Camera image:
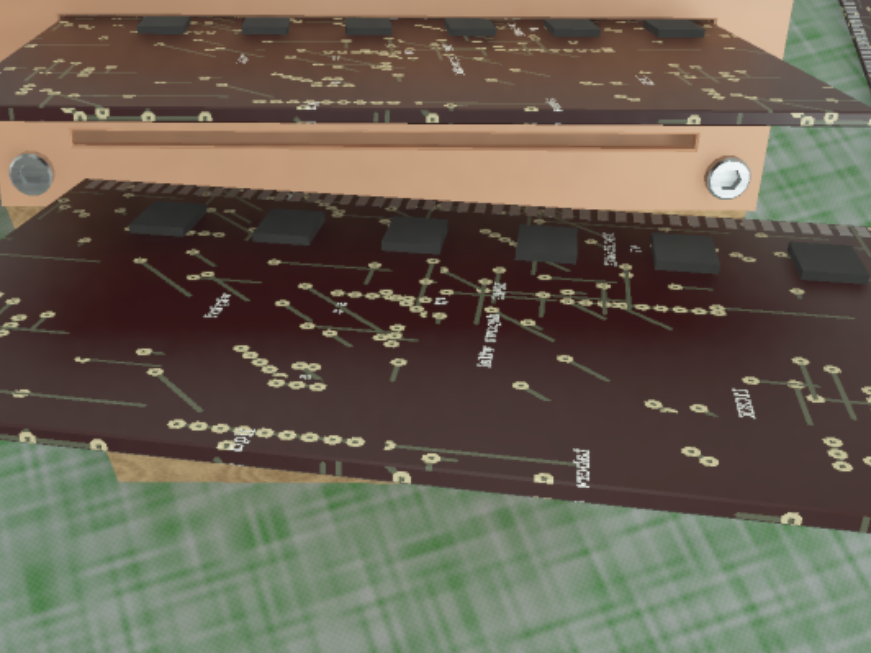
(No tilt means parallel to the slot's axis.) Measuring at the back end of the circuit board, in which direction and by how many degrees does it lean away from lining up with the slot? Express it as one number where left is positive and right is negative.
+11.4°
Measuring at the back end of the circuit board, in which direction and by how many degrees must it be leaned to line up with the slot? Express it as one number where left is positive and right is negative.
-11.4°
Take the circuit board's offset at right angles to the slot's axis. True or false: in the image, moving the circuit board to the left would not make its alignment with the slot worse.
True
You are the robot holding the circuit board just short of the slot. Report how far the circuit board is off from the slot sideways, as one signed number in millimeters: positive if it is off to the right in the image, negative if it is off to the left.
+7.1 mm
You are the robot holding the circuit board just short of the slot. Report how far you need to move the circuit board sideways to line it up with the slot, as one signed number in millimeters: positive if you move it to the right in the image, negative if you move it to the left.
-7.1 mm
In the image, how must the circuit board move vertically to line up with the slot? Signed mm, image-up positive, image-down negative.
-1.9 mm
